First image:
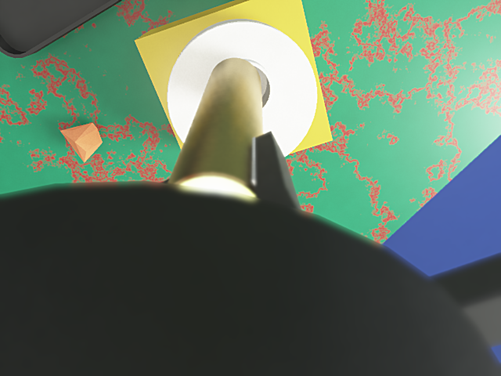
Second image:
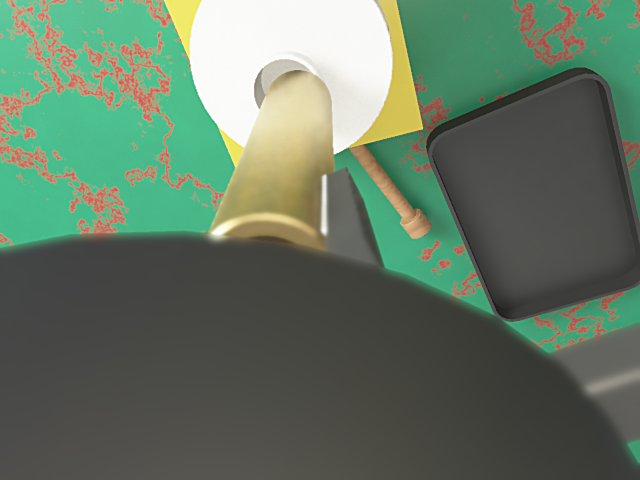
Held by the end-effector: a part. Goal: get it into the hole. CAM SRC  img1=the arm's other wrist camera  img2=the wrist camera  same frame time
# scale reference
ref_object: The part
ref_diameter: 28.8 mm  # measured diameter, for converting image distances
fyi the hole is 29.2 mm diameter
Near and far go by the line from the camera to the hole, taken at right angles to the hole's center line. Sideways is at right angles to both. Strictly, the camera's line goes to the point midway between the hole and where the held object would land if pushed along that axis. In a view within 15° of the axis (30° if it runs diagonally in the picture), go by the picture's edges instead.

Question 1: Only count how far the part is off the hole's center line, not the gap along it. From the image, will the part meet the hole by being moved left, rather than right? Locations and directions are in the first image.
No
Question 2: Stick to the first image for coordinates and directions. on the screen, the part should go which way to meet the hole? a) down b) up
a
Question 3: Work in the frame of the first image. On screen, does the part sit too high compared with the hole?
Yes
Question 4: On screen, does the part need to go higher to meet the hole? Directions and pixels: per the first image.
No
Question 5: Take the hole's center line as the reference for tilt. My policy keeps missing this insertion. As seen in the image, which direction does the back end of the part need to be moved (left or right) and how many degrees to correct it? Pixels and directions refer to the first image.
Right, 5 degrees
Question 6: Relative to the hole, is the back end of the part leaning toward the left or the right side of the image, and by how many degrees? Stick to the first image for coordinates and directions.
Toward the left side, 5 degrees
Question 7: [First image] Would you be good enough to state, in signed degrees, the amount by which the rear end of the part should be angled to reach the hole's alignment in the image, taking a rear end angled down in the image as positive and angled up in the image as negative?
-3°
